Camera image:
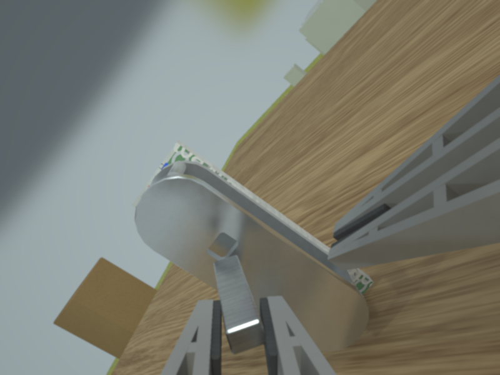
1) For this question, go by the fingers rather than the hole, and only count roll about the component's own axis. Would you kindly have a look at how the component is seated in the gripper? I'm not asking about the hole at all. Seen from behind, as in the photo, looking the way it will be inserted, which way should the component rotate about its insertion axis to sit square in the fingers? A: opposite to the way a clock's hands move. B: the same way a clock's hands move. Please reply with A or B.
B
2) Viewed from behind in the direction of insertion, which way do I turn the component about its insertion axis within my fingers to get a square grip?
Clockwise
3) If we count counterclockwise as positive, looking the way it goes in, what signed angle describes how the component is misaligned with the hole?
-37°
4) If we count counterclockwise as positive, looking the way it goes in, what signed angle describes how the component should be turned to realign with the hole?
37°
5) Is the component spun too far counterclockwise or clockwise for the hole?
Clockwise
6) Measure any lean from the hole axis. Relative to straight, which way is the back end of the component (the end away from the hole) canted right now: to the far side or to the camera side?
Camera side
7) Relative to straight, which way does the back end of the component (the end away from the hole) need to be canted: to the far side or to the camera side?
Far side
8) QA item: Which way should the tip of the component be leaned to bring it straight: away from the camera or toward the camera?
The tip should be leaned 7° toward the camera.
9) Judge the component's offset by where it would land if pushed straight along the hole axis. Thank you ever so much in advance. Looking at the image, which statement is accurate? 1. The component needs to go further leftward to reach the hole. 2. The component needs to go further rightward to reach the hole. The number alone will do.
1
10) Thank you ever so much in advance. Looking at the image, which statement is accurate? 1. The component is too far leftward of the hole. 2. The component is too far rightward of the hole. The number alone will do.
2
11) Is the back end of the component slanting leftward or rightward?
It slants rightward.
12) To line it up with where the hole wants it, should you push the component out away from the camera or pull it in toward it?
Pull in
